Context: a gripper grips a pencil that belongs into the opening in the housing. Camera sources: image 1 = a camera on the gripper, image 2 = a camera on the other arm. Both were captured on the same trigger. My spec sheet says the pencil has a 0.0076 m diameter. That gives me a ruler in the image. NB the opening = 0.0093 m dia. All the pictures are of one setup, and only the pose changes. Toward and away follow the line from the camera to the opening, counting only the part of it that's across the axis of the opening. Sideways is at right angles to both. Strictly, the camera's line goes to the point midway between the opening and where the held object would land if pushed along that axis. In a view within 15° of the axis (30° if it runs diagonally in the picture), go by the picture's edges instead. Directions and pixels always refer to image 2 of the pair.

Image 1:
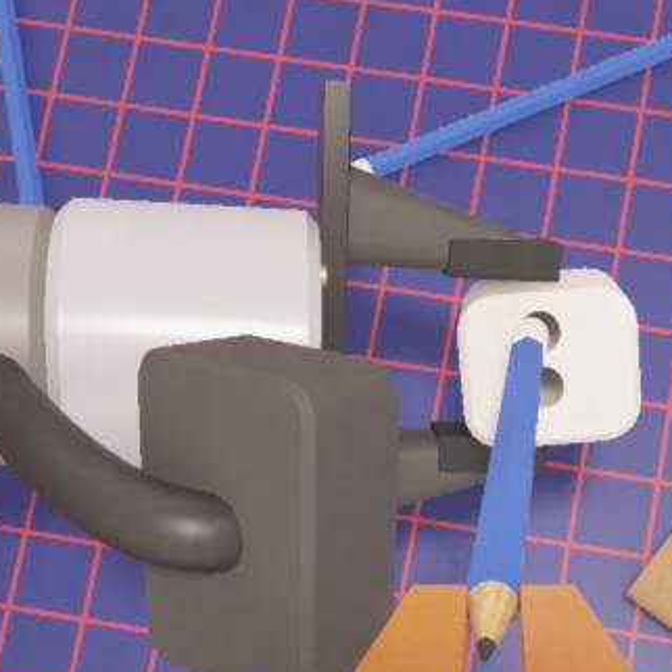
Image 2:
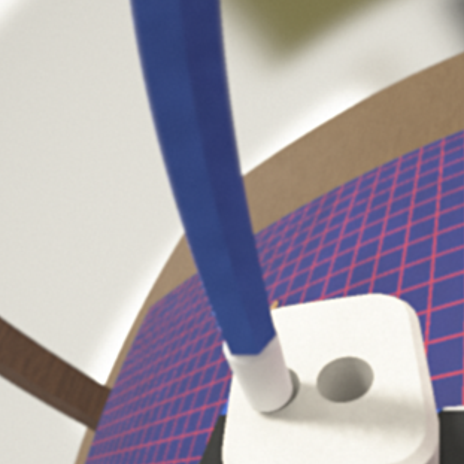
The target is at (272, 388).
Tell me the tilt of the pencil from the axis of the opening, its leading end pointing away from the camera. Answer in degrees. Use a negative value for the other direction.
6.6

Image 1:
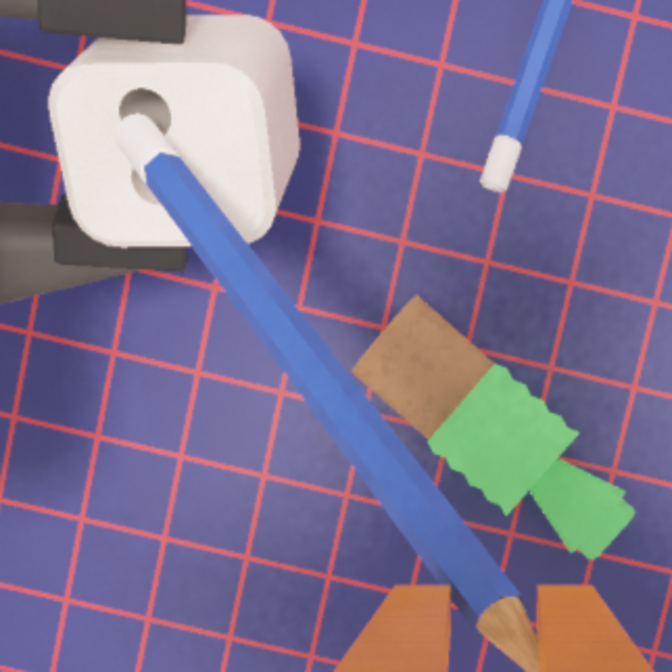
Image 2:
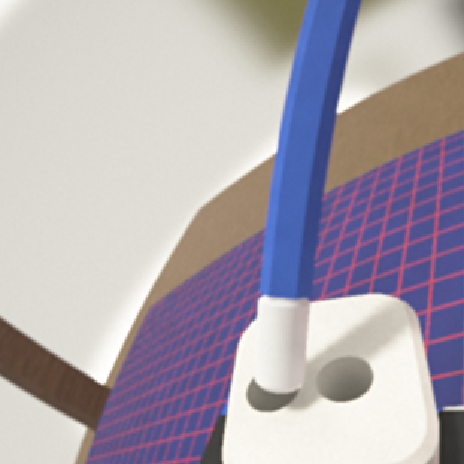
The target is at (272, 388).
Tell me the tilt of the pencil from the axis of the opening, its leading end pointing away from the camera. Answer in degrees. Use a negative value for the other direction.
-24.4

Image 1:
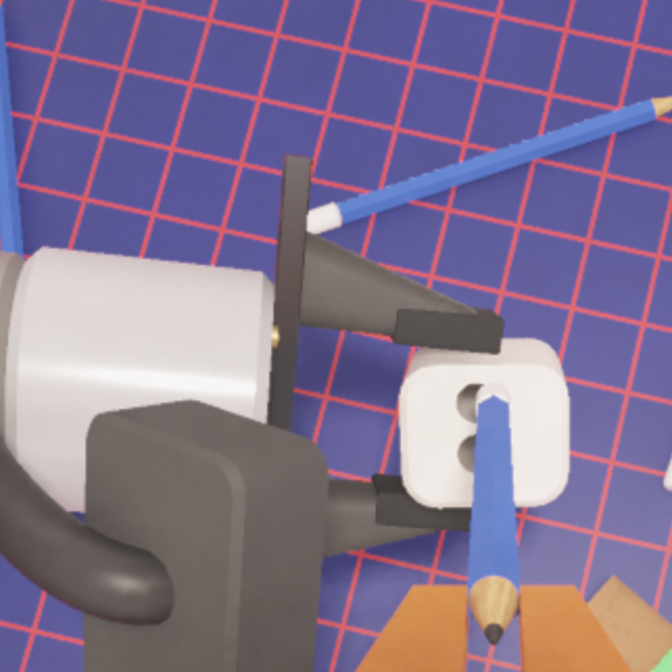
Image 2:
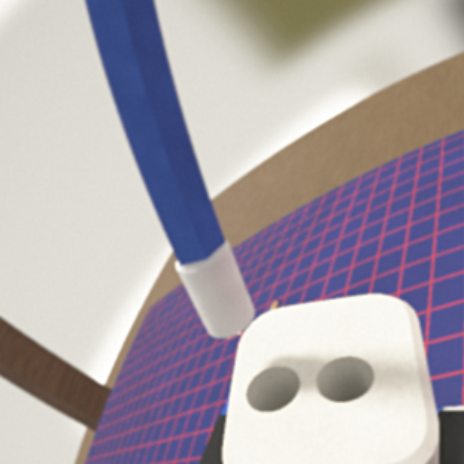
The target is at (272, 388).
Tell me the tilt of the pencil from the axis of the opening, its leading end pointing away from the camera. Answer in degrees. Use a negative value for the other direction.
0.0
